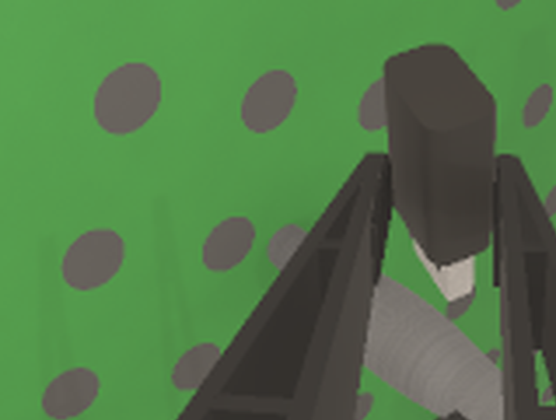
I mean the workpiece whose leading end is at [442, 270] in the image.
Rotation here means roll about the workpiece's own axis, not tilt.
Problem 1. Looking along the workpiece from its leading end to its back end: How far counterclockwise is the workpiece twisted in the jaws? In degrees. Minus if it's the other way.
-29
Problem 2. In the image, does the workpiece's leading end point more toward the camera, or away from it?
away
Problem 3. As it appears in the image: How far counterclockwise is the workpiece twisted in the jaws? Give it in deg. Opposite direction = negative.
29
